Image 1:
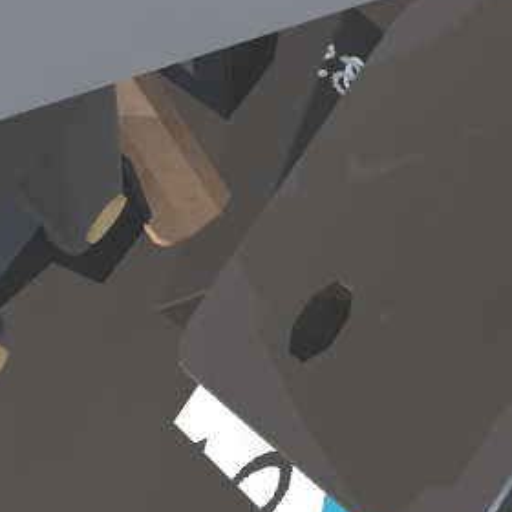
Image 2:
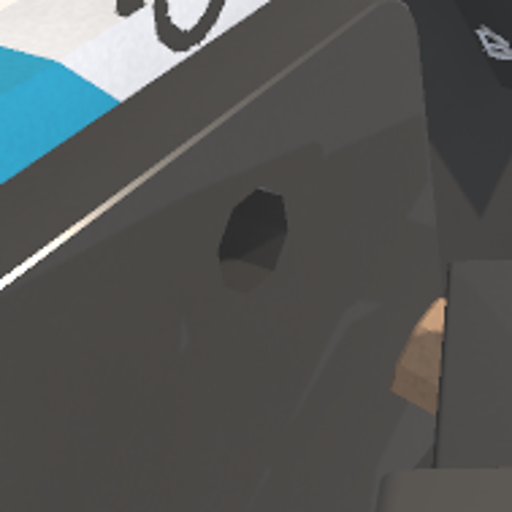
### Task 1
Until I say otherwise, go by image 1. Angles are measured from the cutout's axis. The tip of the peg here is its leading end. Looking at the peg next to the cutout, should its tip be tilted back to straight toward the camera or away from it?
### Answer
Its tip should be tilted back away from the camera.
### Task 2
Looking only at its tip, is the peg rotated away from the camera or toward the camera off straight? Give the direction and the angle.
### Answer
Toward the camera, 5.9°
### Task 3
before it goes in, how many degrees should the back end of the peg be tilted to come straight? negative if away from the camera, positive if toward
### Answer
+5.9°
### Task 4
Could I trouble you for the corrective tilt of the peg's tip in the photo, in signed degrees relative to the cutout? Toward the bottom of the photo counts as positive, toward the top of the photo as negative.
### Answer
-19.9°
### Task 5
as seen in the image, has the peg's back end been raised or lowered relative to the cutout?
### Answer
it's been raised.
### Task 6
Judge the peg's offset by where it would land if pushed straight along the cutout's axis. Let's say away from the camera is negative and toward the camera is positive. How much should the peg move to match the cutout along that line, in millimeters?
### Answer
-6.2 mm
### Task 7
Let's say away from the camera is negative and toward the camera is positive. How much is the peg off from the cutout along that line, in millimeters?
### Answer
+6.2 mm
